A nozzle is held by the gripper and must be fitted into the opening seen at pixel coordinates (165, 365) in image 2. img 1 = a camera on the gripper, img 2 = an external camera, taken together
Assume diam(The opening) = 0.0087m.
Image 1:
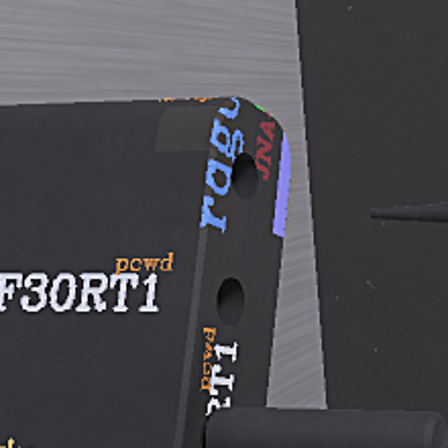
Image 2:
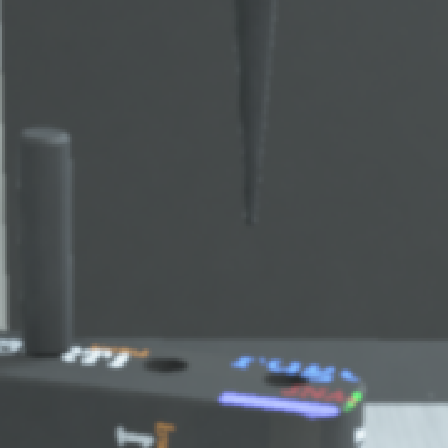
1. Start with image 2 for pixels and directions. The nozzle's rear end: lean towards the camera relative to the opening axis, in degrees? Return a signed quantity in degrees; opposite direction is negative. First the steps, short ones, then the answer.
If it were straight, the nozzle would be seen about 75° from end-on
It's seen about 70° from end-on
Its rear end leans 75 - 70 = 5° nearer to the camera, so its tip points further from the camera
So: 5
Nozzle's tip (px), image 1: (371, 214)
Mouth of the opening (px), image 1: (230, 301)
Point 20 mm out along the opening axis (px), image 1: (336, 302)
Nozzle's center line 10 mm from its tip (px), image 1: (428, 213)
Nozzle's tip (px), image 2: (250, 224)
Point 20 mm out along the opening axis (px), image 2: (165, 258)
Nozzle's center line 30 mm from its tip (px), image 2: (253, 58)
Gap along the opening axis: 26.9 mm
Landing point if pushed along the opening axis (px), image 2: (248, 368)
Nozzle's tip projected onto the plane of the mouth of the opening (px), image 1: (228, 215)
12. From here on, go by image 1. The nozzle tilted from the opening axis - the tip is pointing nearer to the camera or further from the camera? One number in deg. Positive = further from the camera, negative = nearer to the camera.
-5
